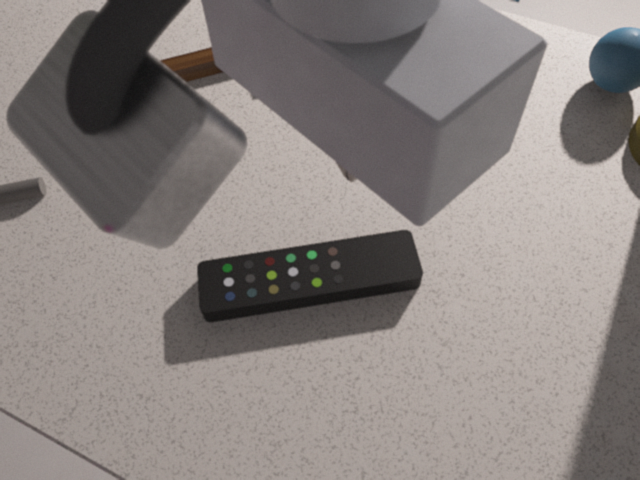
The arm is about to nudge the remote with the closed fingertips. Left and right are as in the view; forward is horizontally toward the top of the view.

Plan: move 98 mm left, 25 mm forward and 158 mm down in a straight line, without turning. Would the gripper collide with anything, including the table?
Yes
